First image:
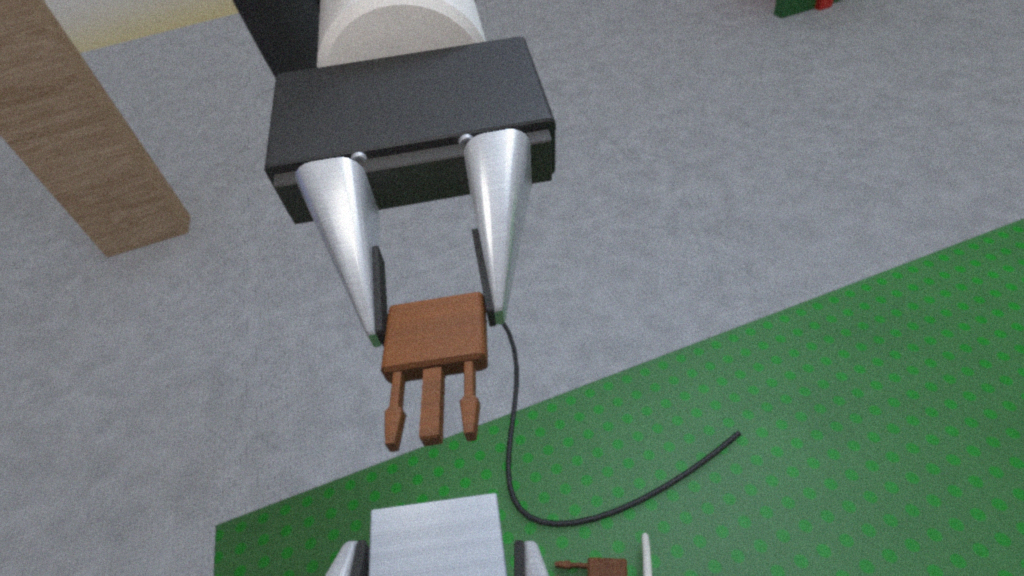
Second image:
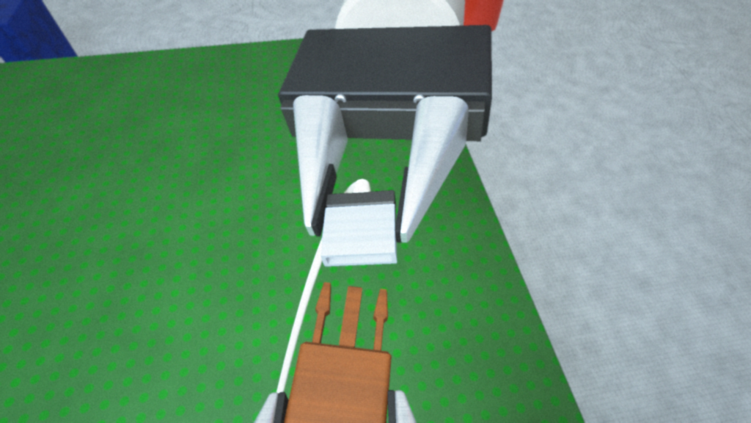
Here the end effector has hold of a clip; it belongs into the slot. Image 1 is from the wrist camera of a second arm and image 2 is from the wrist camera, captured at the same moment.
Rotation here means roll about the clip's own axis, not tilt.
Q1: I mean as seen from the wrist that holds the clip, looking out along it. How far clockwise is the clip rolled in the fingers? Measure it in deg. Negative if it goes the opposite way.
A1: +5

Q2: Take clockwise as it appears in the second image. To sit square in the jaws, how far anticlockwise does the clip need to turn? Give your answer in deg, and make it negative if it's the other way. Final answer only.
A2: +5

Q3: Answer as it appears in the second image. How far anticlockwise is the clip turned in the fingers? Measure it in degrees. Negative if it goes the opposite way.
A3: -5

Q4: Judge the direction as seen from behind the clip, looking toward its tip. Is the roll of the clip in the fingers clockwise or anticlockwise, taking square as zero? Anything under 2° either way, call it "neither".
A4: Clockwise
